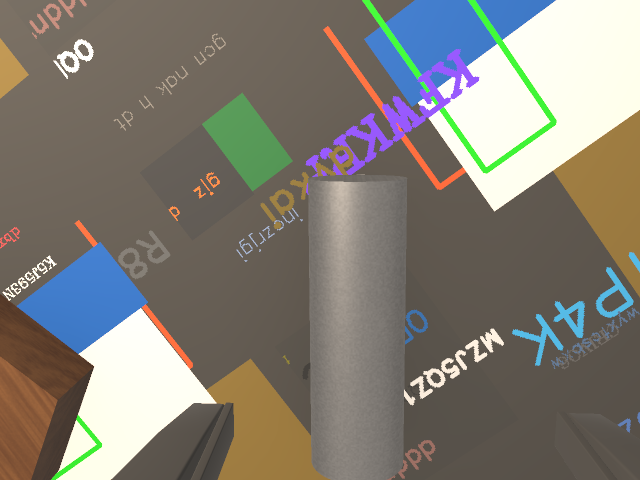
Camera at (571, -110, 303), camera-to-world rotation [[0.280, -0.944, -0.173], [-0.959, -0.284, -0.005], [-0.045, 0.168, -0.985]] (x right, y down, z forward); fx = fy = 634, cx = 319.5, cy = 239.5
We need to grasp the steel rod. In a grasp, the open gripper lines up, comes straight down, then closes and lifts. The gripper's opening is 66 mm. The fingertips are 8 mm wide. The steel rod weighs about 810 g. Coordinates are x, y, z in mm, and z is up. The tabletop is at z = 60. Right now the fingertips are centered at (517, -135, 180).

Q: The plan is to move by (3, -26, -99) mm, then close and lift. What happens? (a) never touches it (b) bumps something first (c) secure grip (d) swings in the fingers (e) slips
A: b
